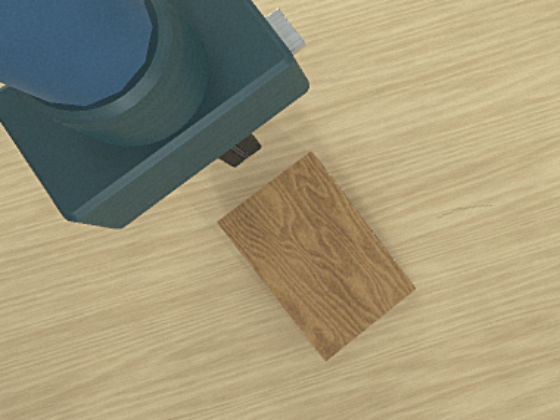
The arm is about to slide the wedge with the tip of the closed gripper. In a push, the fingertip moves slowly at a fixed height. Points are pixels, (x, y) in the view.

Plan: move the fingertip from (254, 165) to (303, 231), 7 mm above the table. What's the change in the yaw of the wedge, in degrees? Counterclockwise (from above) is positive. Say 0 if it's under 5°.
0
